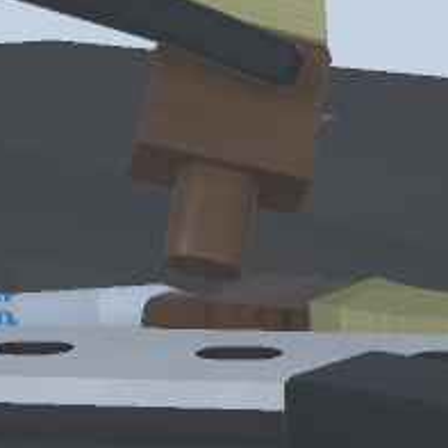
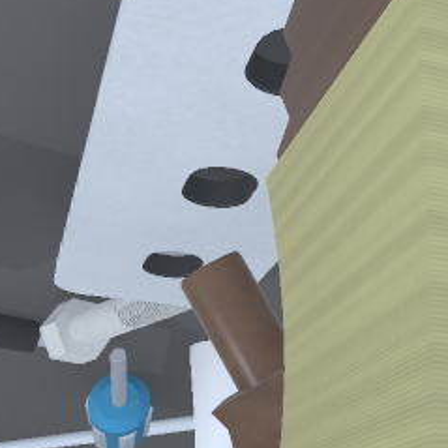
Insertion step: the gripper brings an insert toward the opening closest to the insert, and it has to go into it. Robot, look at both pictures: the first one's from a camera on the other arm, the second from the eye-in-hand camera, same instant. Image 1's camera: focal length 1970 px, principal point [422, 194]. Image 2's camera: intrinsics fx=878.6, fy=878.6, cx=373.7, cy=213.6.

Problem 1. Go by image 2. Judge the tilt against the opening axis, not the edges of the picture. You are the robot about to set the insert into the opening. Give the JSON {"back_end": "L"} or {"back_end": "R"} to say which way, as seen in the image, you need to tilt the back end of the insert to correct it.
{"back_end": "L"}
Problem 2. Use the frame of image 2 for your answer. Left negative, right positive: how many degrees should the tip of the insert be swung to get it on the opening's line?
33°
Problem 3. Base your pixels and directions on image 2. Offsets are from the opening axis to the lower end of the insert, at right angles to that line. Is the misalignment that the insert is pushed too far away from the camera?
No
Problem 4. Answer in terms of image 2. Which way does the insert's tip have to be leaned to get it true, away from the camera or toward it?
Away
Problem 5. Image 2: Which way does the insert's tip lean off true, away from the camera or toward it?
Toward
